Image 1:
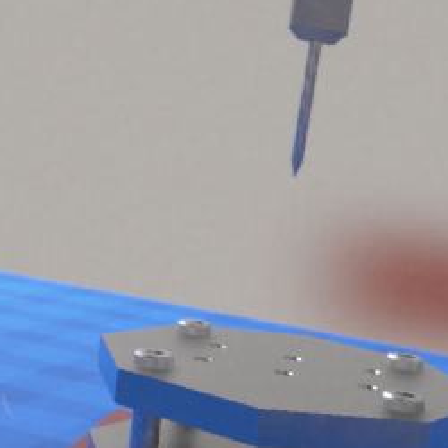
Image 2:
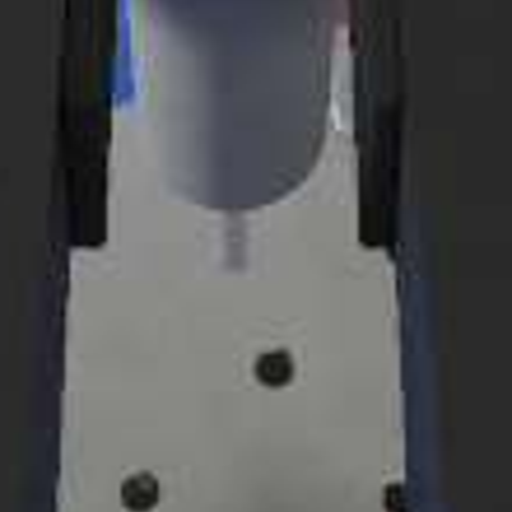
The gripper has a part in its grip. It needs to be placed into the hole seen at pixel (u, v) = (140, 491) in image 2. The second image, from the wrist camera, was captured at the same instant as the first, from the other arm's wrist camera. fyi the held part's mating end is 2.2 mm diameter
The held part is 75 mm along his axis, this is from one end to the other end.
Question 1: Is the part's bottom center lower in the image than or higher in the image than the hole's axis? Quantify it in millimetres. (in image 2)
6.8 mm higher
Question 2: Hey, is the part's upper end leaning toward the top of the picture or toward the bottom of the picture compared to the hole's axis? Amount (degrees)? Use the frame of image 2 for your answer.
1° up
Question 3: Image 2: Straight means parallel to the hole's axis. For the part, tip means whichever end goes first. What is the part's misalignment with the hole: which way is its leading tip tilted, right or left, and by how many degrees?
Left, 2 degrees
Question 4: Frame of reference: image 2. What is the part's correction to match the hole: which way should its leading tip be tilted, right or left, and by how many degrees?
Right, 2 degrees
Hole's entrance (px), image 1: [216, 345]
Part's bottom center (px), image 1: [294, 177]
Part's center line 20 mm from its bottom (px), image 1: [311, 69]
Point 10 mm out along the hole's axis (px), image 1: [223, 292]
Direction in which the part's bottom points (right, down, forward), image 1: [-0.15, 0.99, 0.02]
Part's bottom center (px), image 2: [232, 273]
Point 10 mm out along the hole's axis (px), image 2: [130, 459]
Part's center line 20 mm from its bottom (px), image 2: [232, 165]
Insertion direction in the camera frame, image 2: [0.04, 0.42, 0.90]
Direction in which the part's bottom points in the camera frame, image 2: [0.00, 0.44, 0.90]
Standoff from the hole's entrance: 32.9 mm
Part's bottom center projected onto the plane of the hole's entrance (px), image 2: [248, 402]
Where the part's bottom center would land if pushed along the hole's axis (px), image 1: [273, 355]
